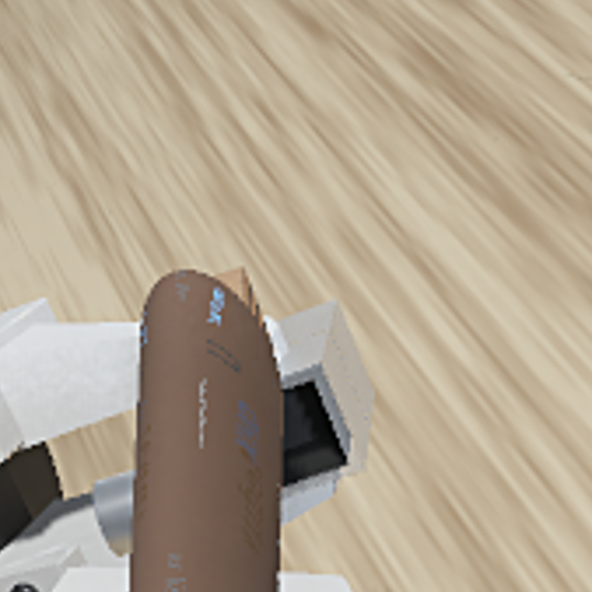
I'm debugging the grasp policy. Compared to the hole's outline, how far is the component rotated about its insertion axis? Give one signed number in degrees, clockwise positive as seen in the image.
4°

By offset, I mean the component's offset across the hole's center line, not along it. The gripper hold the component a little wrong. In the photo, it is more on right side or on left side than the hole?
Left side

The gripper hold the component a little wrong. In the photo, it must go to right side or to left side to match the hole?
Right side

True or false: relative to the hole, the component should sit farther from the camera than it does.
True

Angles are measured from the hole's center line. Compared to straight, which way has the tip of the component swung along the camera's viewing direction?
Toward the camera

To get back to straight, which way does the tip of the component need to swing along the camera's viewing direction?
Away from the camera

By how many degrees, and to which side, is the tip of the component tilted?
10° to the left

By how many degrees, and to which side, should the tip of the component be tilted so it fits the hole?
10° to the right
